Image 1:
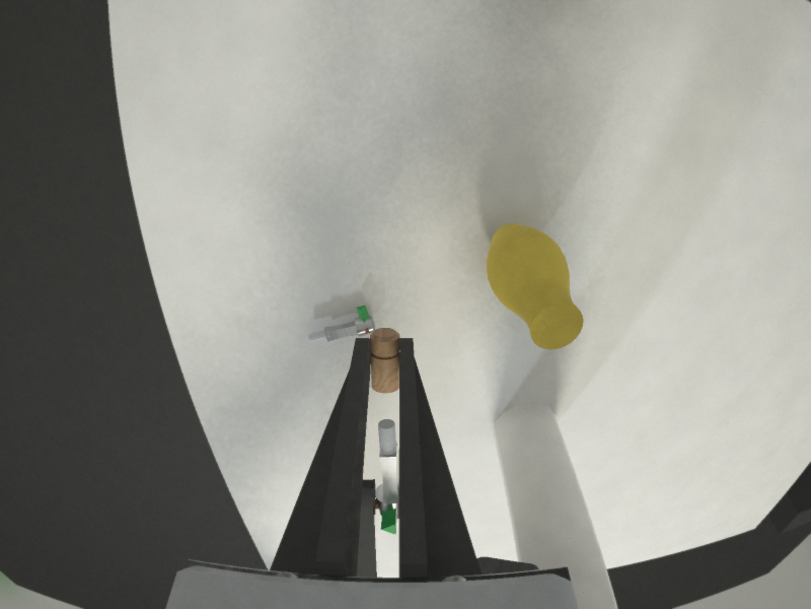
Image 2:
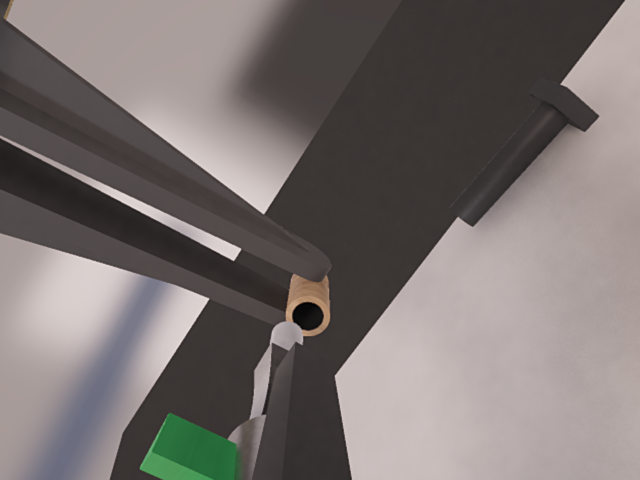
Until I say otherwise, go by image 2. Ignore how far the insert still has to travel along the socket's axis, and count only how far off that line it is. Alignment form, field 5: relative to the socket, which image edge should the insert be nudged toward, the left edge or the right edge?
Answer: Right edge

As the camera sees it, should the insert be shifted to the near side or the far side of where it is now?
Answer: the far side
